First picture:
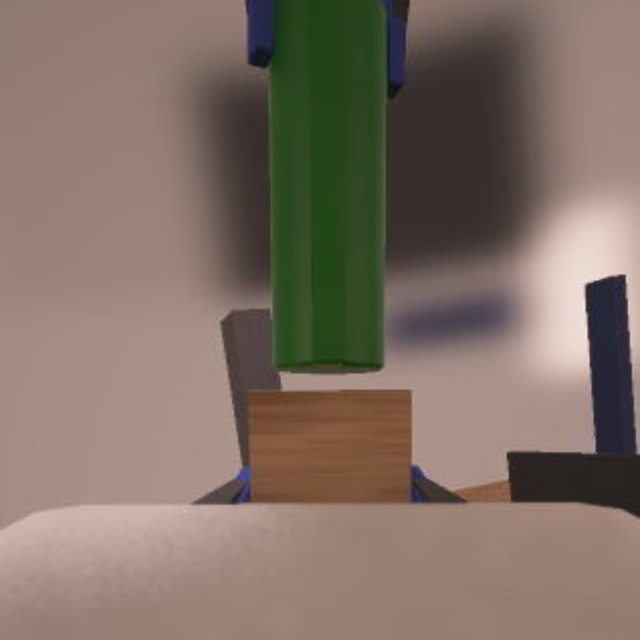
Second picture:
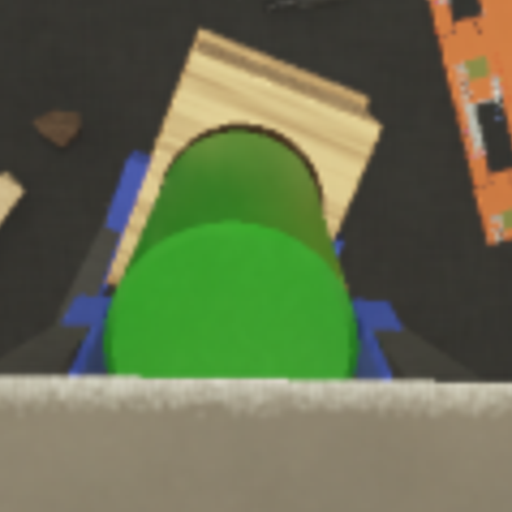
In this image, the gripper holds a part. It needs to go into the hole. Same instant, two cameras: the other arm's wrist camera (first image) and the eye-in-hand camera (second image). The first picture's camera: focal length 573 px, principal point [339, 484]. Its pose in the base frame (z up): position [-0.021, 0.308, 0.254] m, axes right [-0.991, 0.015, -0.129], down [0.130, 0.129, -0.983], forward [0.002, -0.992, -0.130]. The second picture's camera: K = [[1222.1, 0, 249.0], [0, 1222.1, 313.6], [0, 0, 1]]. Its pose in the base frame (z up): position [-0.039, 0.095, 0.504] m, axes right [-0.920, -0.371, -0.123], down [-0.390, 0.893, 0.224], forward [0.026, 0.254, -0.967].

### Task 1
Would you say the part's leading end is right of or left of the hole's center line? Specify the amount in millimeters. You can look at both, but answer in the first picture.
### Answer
0 mm
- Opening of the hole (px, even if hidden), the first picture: [330, 393]
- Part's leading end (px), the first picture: [328, 370]
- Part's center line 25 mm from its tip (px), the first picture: [328, 280]
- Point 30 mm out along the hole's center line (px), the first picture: [330, 286]
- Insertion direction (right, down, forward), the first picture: [0.00, 0.99, 0.12]
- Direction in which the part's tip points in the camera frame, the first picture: [0.00, 0.99, 0.12]
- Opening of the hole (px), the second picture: [241, 206]
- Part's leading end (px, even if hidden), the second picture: [238, 211]
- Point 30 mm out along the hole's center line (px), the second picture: [239, 236]
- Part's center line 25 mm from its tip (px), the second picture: [237, 237]
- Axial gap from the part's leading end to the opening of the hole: 7 mm
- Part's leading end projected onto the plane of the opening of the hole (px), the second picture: [238, 205]
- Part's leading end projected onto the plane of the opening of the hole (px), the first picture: [328, 393]
